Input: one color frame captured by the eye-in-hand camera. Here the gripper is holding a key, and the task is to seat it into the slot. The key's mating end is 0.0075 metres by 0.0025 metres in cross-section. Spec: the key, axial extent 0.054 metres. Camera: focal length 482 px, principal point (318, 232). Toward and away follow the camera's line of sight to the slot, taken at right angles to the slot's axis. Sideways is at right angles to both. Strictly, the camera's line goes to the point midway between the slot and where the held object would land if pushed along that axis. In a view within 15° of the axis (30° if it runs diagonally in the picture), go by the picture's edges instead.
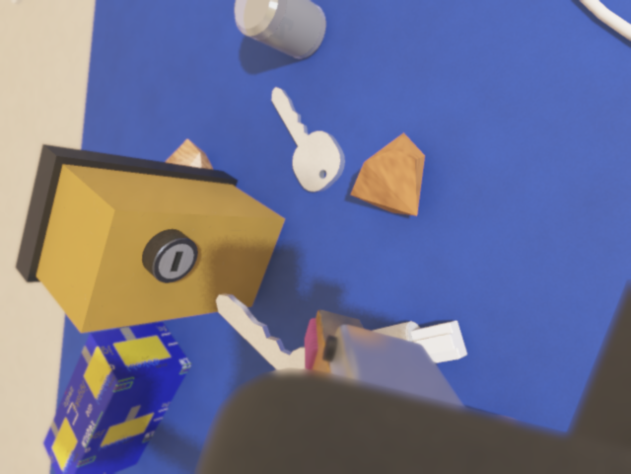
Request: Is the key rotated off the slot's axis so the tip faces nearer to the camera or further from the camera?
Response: nearer
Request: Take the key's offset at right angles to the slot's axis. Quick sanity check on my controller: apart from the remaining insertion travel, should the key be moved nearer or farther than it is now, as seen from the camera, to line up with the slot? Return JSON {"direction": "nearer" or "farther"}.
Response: {"direction": "nearer"}
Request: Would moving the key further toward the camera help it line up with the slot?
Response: Yes
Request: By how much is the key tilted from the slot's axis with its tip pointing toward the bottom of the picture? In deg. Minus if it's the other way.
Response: -3
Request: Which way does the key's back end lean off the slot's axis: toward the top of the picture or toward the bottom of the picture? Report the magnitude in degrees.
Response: 3° down
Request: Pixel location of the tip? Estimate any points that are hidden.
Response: (220, 296)
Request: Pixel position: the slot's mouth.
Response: (176, 261)
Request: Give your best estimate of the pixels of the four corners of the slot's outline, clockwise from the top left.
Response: (176, 251), (183, 251), (177, 271), (169, 271)
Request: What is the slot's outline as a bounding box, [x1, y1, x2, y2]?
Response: [169, 251, 183, 271]
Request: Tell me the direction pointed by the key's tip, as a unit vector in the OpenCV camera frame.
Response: [-0.73, -0.59, 0.35]
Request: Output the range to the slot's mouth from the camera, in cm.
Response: 17.4 cm
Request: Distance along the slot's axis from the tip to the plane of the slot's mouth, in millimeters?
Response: 23 mm
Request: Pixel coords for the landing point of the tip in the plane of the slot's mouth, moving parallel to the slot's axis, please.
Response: (181, 263)
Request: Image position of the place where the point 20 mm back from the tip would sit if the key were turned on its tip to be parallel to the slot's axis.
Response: (259, 331)
